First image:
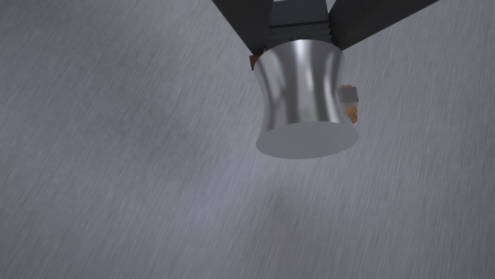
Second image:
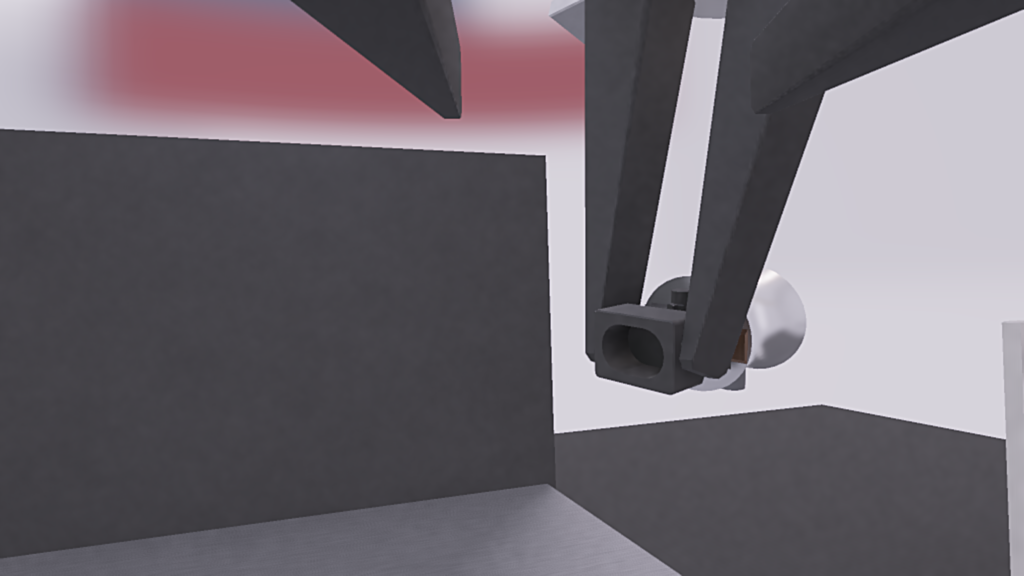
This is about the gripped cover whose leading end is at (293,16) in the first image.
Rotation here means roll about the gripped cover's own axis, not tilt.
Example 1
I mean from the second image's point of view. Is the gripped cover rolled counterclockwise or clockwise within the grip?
clockwise
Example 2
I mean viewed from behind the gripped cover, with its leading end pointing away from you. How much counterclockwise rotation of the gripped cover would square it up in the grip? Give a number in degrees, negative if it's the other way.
-7
